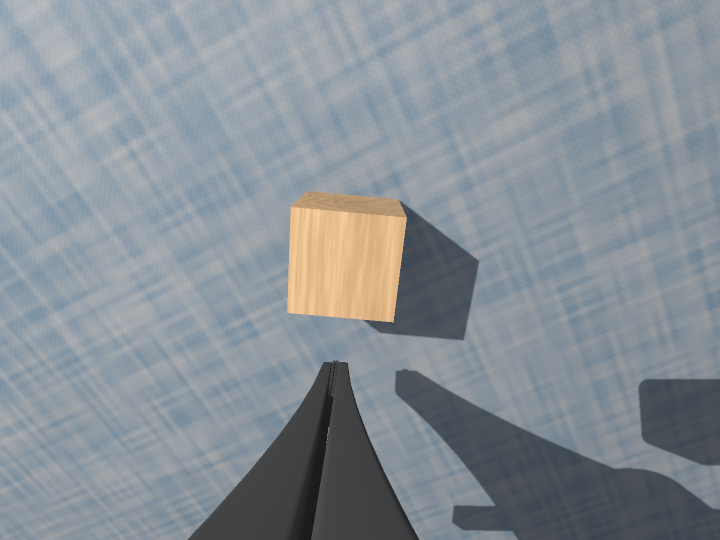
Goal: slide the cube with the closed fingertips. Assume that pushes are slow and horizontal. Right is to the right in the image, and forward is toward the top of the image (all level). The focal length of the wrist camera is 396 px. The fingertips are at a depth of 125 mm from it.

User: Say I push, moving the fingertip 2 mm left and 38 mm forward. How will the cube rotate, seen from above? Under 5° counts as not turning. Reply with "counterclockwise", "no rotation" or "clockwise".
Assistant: clockwise

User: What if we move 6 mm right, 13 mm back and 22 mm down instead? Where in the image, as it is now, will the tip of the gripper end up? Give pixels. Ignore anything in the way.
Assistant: (356, 371)

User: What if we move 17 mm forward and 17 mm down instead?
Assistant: (339, 303)

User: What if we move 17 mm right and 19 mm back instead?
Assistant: (389, 425)

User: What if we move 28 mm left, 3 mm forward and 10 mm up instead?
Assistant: (235, 383)
